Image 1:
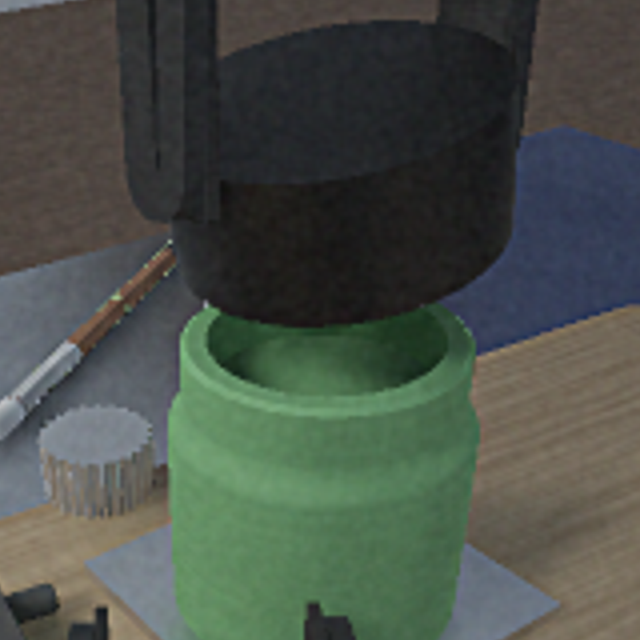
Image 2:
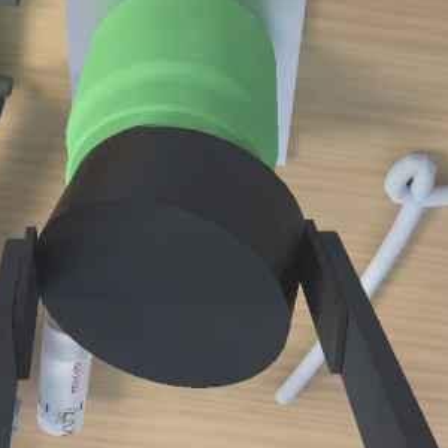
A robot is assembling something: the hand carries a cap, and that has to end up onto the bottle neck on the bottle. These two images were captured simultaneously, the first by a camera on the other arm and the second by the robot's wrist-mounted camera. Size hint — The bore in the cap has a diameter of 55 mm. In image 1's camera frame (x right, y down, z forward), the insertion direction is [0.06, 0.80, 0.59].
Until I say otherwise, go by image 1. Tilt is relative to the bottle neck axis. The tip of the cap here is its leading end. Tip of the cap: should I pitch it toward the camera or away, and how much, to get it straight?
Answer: Toward, 8°
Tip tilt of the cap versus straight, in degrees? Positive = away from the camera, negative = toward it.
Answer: +8°
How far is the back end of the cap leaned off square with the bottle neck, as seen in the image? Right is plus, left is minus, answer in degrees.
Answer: -7°
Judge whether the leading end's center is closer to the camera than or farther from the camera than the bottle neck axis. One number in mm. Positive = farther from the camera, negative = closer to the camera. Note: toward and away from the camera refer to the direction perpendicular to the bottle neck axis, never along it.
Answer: 7.1
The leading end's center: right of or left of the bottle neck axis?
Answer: right
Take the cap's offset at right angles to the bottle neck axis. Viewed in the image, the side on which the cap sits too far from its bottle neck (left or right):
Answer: Right
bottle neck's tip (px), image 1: [325, 336]
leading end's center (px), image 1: [339, 233]
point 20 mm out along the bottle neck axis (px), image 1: [330, 231]
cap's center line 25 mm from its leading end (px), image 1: [327, 97]
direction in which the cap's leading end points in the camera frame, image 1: [0.21, 0.72, 0.67]
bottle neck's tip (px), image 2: [165, 190]
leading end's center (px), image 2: [184, 224]
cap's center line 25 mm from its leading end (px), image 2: [155, 299]
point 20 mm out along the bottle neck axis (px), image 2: [158, 243]
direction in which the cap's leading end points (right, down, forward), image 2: [0.32, -0.61, 0.73]
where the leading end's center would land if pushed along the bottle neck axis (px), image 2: [188, 179]
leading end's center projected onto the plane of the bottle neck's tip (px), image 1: [334, 319]
